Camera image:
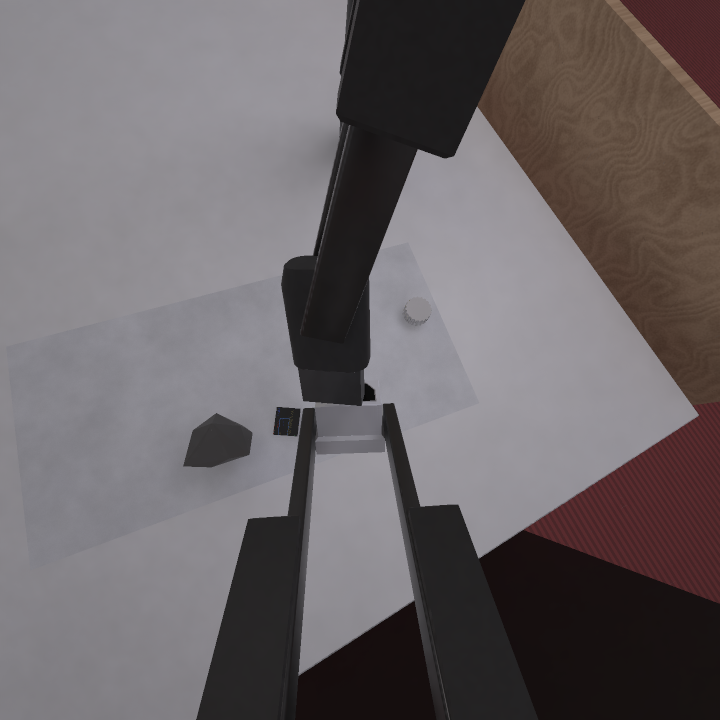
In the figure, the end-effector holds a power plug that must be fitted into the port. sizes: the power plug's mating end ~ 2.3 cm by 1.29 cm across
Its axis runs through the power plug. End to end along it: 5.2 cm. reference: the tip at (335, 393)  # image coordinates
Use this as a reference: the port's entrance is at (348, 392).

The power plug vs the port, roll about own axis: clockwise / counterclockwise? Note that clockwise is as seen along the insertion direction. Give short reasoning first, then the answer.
Across its tip, its midline runs from (308, 391) to (364, 395)
Matched to the port, that would run from (306, 394) to (364, 392)
So it's rolled about 11° clockwise
Final answer: Clockwise

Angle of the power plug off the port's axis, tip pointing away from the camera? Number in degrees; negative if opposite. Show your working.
If it were straight, the power plug would be seen about 53° from end-on
It's seen about 52° from end-on
Its tail end leans 53 - 52 = 1° toward the camera, so its tip points away from the camera
Final answer: 1

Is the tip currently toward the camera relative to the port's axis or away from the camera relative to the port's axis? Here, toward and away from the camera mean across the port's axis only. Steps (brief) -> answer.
Tip at (335, 393), port at (348, 392)
Gap along the axis ≈ 9.1 mm
Pushed straight in, it lands at (337, 411)
Its miss has a component of 18.1 px toward the camera
Scale that way ≈ 1.45 px/mm
Offset = 18.1 / 1.45 = 12.5 mm
Final answer: Toward

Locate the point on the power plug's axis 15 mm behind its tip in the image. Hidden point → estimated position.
(332, 362)

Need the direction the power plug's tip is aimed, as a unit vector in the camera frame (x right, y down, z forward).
[0.03, 0.85, 0.53]

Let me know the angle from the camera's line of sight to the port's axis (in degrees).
53

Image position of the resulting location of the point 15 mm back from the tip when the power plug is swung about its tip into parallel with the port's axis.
(333, 361)
